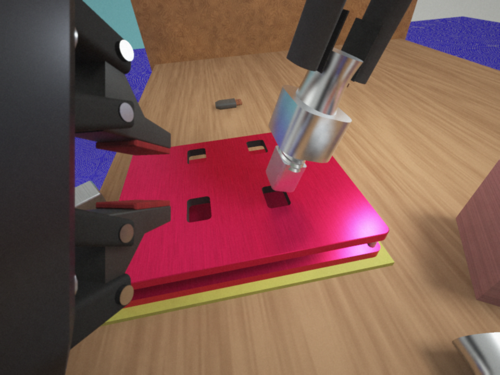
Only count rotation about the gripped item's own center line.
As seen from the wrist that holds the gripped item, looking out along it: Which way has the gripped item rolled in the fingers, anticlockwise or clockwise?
Clockwise
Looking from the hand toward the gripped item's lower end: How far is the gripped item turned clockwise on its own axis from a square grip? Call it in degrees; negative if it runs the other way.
10
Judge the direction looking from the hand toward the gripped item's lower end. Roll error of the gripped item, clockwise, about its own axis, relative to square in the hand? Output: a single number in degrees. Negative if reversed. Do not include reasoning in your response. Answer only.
10
